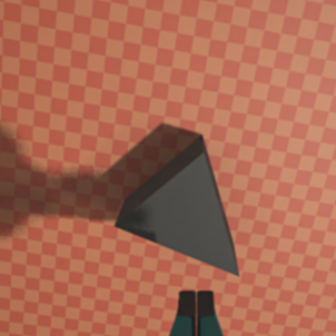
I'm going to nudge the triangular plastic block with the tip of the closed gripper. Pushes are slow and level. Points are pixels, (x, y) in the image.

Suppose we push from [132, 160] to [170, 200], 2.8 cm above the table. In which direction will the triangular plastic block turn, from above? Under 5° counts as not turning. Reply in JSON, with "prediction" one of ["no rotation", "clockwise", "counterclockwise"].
{"prediction": "no rotation"}
